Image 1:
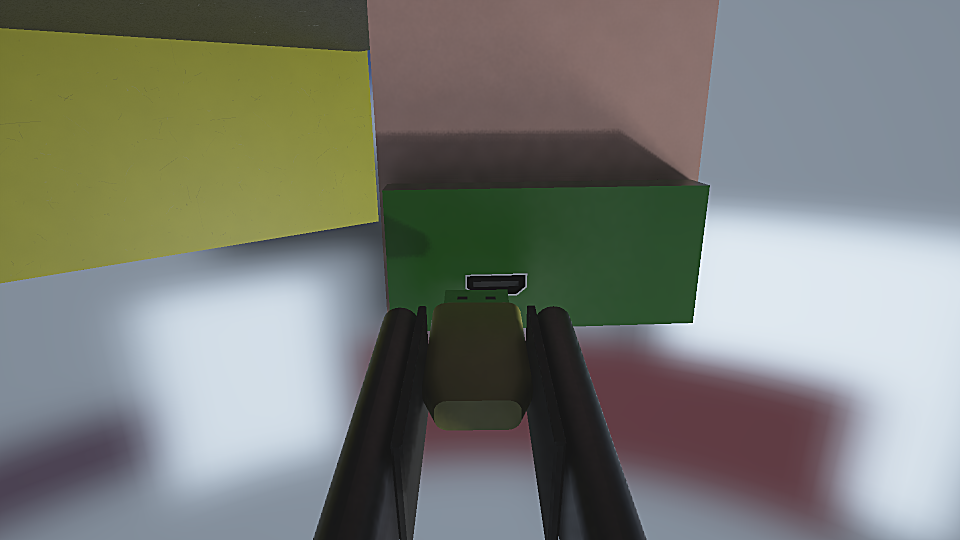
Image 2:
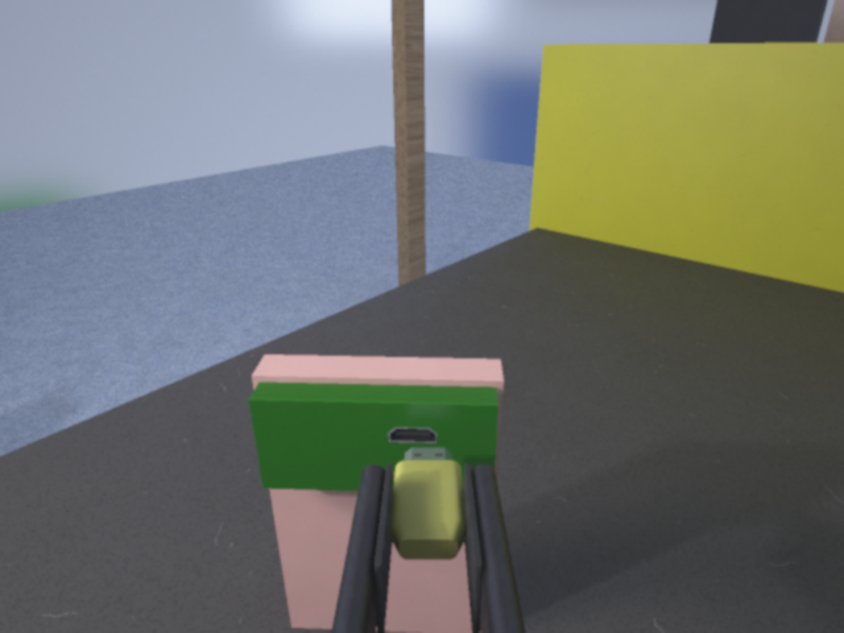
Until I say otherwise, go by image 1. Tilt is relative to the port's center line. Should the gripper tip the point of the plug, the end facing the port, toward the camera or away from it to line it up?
Away from it
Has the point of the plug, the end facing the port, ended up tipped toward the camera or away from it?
Toward the camera
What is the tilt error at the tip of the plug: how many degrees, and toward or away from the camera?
6° toward the camera
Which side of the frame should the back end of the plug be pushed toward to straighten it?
Right
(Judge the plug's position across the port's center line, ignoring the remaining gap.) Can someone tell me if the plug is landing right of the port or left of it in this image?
It's landing left of it.
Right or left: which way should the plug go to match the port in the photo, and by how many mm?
Right, 5.2 mm
